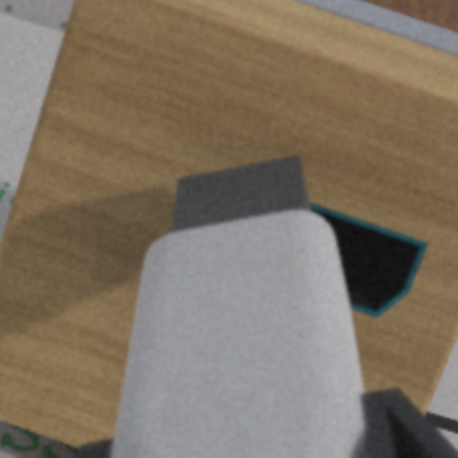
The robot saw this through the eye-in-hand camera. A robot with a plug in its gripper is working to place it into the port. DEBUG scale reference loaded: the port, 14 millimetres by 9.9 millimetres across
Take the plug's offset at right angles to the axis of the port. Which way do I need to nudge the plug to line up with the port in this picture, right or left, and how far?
Right, 12.1 mm
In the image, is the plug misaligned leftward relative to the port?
Yes
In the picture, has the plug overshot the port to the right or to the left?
It has overshot to the left.
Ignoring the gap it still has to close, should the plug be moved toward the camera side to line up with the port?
No
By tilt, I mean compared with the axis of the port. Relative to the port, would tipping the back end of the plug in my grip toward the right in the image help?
No
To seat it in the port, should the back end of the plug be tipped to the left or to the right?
left
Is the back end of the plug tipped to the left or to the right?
right
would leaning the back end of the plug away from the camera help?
no
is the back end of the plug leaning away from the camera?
yes
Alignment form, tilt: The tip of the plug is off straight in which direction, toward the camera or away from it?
The tip is off straight by 5° toward the camera.
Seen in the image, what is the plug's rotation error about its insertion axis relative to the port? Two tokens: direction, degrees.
anticlockwise 30
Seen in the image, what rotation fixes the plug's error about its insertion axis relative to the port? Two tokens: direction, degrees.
clockwise 30
